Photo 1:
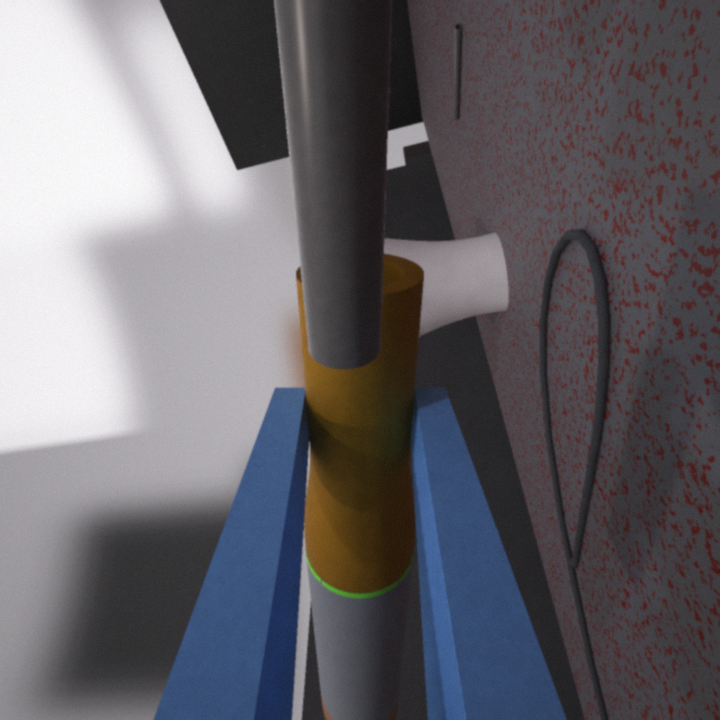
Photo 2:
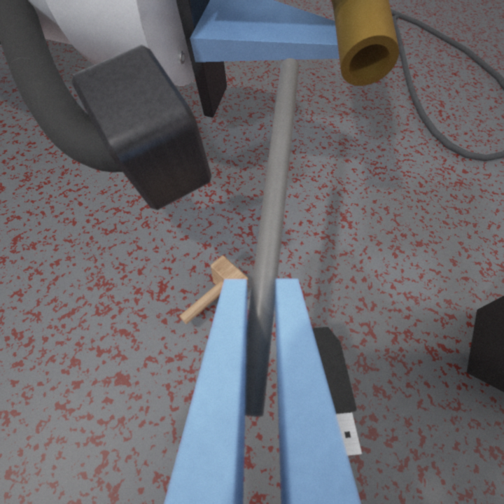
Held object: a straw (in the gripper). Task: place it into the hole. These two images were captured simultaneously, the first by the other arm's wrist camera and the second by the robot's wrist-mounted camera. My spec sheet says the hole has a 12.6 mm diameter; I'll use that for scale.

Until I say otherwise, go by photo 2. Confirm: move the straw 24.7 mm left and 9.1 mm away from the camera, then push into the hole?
No. That move goes the wrong way. Tilt the straw's back end 7 degrees right and 2 degrees away from the camera, pivoting on its tip. Shift the straw 24.7 mm right and 9.1 mm away from the camera. Then guide it straight in.
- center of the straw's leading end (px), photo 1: [344, 346]
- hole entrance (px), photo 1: [359, 271]
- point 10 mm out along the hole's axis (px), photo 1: [359, 196]
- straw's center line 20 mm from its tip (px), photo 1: [335, 57]
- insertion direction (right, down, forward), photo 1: [0.00, 0.85, 0.52]
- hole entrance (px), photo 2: [369, 62]
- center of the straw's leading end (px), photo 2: [289, 67]
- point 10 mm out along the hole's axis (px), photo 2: [372, 86]
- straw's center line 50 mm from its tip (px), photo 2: [274, 202]
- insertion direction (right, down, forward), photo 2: [0.01, -0.95, 0.32]
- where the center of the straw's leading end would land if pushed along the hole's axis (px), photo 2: [289, 61]
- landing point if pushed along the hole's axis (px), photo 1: [345, 372]
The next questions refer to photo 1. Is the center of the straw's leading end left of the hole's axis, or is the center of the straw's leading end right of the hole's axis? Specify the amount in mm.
left, 1.7 mm
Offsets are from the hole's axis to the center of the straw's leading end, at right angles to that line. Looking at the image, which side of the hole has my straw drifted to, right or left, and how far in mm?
Left, 1.7 mm
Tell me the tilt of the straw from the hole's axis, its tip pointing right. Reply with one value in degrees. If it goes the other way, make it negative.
0
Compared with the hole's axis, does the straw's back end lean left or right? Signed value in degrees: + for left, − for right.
0
